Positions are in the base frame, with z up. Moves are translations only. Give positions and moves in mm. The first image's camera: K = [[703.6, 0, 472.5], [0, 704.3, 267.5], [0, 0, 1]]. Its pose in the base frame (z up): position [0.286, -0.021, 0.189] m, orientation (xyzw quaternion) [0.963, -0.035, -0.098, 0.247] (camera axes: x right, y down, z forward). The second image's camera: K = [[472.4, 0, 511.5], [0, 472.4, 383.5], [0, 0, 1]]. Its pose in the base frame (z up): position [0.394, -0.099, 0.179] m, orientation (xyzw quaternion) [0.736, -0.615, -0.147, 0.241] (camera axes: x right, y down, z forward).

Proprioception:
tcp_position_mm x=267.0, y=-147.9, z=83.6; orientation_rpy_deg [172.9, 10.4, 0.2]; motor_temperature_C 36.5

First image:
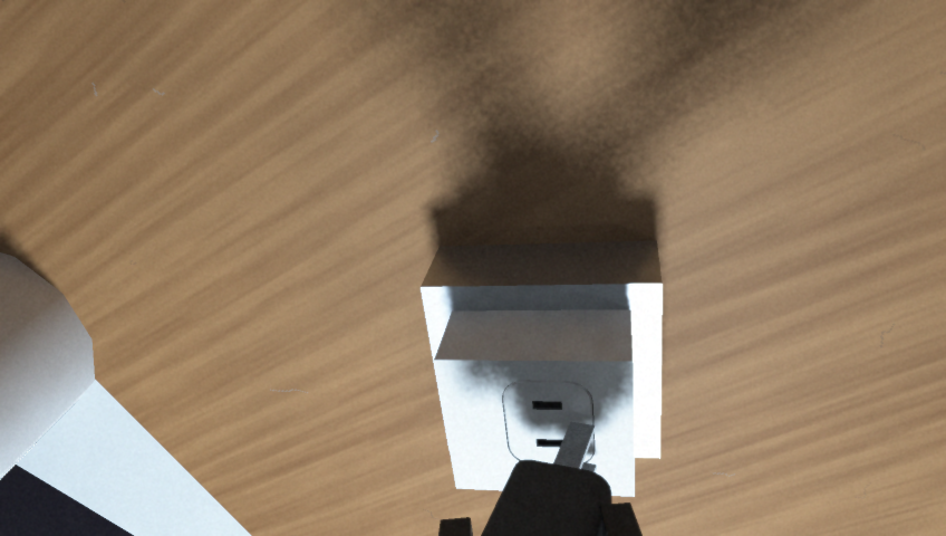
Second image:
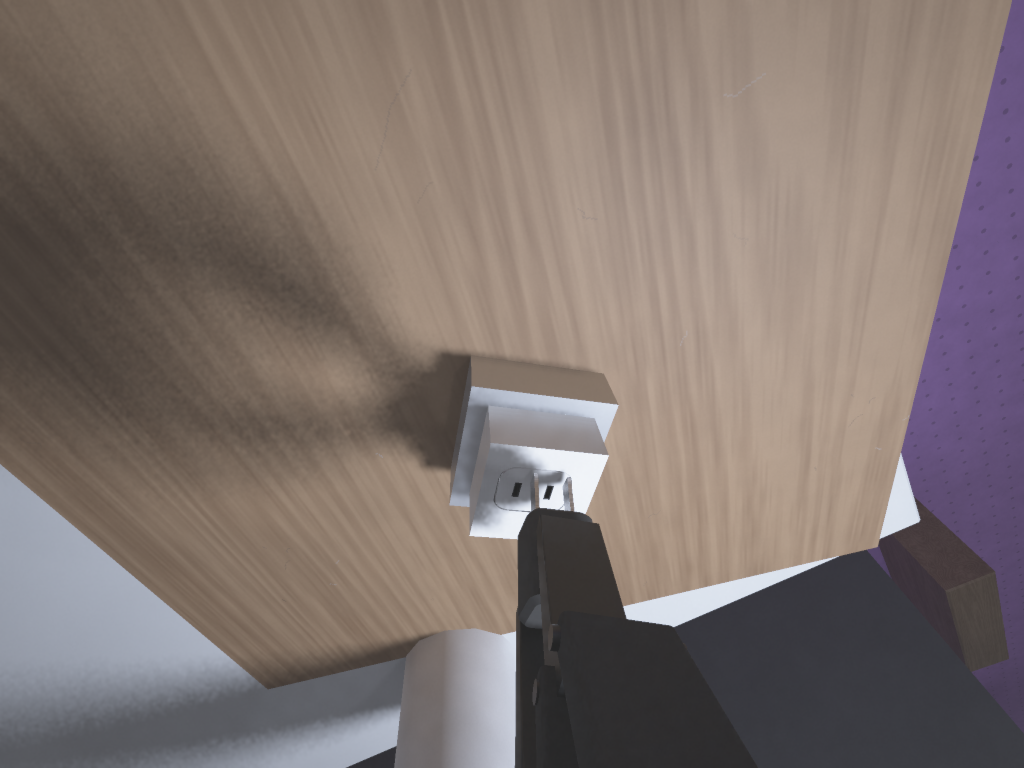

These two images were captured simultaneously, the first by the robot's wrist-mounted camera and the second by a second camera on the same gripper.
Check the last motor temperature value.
36.5 C
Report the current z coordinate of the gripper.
83.6
